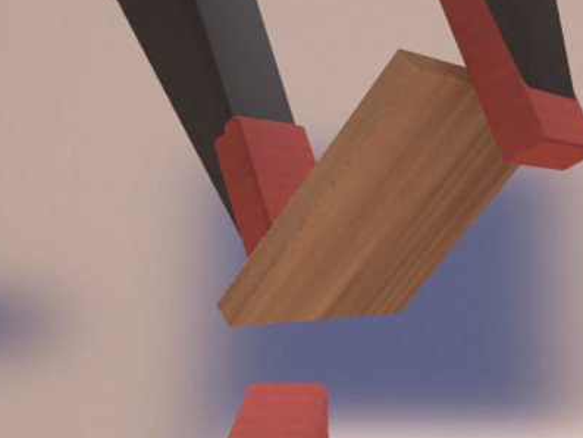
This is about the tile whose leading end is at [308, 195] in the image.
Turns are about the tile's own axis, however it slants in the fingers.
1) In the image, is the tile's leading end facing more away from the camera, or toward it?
Toward
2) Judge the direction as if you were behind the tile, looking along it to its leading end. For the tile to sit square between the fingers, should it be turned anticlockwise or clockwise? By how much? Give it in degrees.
21 degrees anticlockwise
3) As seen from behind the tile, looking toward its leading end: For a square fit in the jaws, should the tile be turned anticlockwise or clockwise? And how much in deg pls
21 degrees anticlockwise
